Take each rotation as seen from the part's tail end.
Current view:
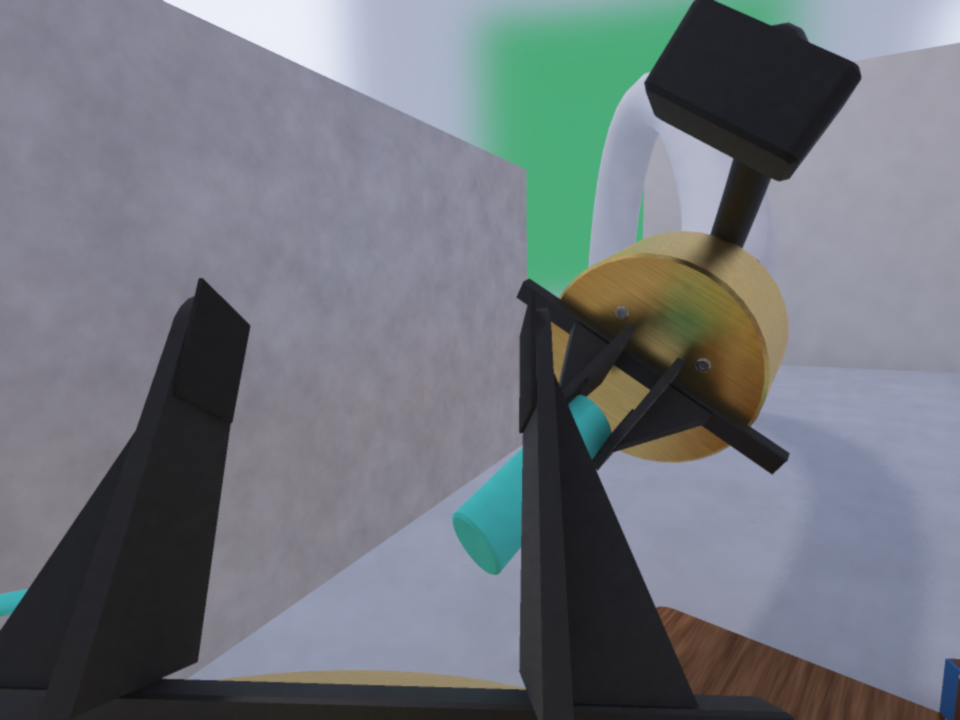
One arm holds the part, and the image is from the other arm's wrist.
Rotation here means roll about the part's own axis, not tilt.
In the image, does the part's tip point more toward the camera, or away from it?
toward

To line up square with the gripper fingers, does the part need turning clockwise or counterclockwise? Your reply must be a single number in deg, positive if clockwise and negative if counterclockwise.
+24
